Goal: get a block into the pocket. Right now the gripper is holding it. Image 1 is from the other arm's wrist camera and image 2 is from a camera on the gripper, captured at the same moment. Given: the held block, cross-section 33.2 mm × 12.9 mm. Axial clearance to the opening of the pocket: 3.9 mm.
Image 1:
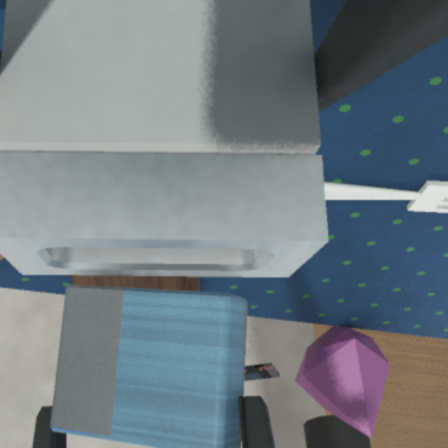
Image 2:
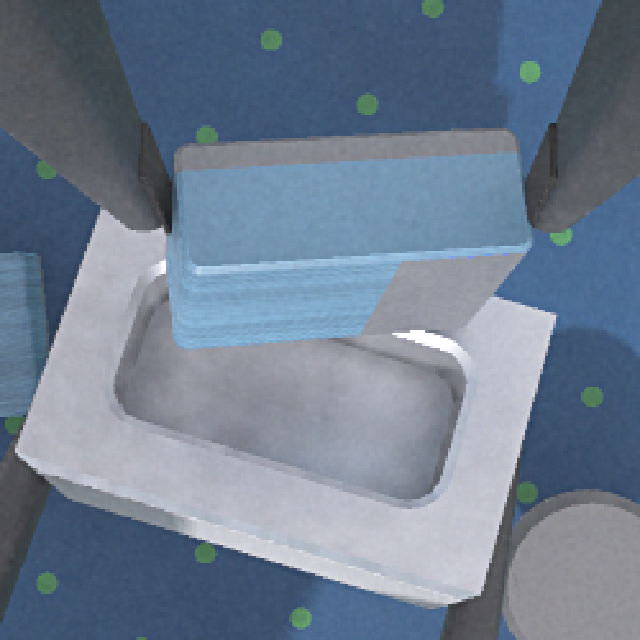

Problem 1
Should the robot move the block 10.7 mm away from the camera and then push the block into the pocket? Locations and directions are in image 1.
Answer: Not yet. That move goes the wrong way. Swing the block's tail end 4 degrees right and 5 degrees toward the camera, pivoting on its leading end. Roll it 23 degrees clockwise, as seen from its tail end. Move the block 10.7 mm toward the camera. Then slide it straight in.
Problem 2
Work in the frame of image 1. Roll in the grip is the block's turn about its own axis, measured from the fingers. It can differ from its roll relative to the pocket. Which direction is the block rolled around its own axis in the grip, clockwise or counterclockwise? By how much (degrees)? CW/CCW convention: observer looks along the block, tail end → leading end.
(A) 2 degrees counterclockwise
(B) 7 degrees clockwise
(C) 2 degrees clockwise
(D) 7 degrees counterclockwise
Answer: D
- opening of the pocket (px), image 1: x=155, y=260
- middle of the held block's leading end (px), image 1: x=155, y=291
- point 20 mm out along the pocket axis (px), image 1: x=154, y=378
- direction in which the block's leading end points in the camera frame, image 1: [0.08, -0.96, 0.26]
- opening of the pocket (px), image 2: x=291, y=382
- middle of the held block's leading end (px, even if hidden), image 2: x=319, y=284
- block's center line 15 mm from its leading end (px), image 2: x=339, y=238
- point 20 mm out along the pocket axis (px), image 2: x=296, y=342
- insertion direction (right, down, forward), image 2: [-0.06, 0.23, 0.97]
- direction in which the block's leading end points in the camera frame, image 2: [-0.15, 0.28, 0.95]
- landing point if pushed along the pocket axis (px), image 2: x=317, y=293
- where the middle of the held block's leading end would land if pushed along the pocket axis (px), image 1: x=155, y=270
